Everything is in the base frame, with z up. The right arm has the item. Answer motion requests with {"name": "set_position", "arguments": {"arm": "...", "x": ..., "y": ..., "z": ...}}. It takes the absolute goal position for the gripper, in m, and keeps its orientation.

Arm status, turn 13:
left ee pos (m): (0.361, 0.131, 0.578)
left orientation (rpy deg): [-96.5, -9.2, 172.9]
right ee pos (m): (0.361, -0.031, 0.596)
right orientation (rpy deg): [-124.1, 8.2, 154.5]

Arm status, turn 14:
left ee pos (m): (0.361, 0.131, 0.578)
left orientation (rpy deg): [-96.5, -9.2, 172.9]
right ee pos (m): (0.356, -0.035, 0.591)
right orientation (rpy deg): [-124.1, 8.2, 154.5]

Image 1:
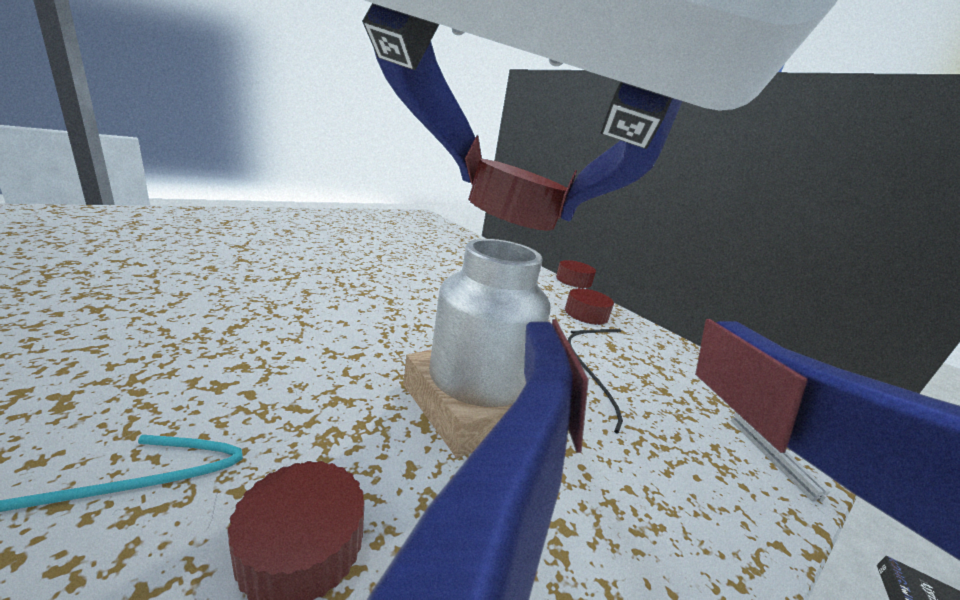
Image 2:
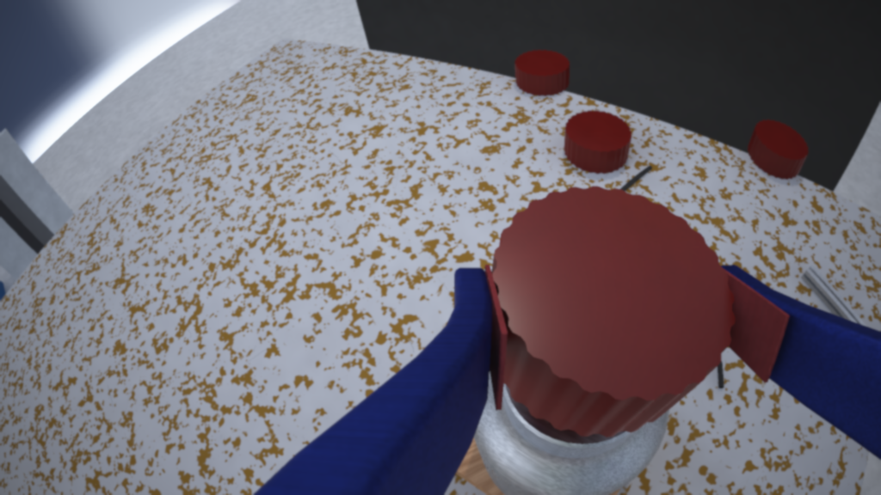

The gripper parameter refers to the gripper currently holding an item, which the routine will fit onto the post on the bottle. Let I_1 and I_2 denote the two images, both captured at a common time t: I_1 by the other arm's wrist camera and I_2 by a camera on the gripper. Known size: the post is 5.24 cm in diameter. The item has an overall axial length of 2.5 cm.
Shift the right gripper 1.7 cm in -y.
{"name": "set_position", "arguments": {"arm": "right", "x": 0.356, "y": -0.052, "z": 0.591}}
